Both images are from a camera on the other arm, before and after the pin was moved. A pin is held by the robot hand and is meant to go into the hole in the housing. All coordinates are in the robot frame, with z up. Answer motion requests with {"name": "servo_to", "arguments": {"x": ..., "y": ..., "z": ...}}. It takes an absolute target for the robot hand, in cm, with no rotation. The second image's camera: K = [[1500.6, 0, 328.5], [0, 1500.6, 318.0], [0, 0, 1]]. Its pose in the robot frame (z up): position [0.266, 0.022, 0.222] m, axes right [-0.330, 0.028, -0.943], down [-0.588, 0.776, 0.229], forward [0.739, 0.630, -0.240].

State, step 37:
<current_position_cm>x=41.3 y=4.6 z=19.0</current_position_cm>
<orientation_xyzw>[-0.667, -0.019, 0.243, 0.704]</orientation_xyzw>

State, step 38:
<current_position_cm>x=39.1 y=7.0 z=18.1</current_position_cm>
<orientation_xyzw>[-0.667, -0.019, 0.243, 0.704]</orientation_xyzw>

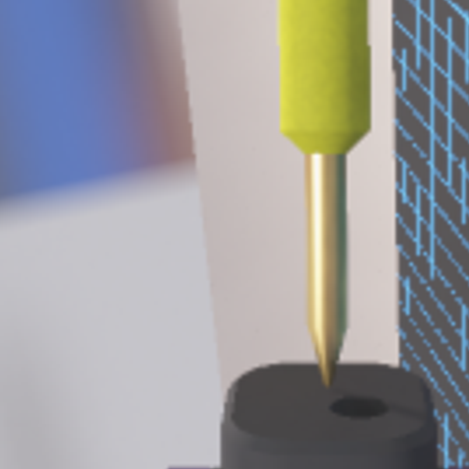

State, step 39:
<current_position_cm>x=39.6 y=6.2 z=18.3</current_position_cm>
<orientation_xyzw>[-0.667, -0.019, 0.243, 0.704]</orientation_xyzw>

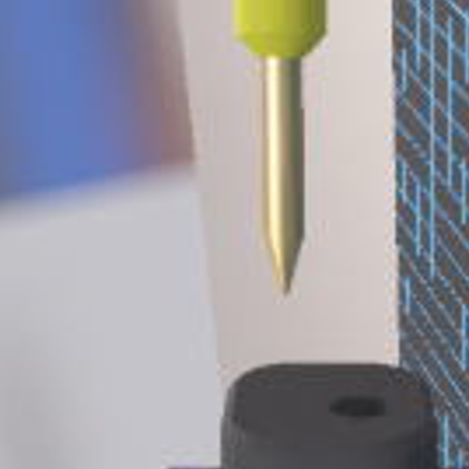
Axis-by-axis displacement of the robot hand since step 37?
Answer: x=-1.7 y=1.6 z=-0.7
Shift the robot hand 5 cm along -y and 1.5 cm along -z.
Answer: {"name": "servo_to", "arguments": {"x": 39.6, "y": 1.2, "z": 16.8}}
